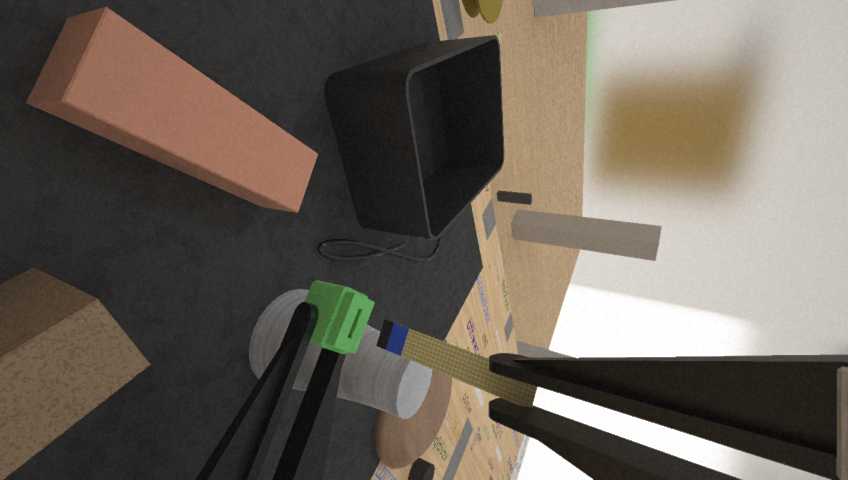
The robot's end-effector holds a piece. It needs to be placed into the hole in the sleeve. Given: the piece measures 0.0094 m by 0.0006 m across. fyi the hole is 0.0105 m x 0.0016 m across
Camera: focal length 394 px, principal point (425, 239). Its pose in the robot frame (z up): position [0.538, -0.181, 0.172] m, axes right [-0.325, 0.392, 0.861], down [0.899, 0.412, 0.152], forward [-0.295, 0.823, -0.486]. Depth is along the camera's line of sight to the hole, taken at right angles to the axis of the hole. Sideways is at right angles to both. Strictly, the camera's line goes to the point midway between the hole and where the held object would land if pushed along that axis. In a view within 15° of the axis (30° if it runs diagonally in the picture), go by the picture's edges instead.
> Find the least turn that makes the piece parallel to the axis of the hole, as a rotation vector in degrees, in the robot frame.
[17, -3, -1]
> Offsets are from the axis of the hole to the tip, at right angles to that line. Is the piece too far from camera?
Yes
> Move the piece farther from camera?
No
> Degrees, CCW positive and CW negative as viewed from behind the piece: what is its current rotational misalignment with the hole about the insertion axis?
10°
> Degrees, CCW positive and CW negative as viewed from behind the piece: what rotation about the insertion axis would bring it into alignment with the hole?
-10°
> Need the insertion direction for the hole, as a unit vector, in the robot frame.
[0.00, 0.22, -0.98]
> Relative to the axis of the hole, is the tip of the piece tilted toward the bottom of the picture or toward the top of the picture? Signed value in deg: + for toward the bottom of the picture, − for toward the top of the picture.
-4
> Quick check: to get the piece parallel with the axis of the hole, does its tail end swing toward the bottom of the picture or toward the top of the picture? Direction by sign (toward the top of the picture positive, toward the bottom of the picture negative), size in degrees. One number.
4
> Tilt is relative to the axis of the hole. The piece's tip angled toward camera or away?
toward
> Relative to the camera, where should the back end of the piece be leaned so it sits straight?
Toward the camera
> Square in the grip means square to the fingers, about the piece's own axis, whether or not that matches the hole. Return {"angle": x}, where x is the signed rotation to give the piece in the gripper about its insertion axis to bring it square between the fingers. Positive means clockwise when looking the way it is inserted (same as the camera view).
{"angle": -13}
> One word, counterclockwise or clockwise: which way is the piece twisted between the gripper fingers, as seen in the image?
clockwise
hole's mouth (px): (355, 323)
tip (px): (380, 332)
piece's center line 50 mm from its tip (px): (522, 388)
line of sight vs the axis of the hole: 42 degrees
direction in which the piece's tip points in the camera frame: [-0.87, -0.22, 0.44]
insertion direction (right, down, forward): [-0.75, -0.06, 0.65]
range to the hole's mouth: 14.3 cm
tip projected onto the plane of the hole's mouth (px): (366, 328)
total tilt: 17 degrees
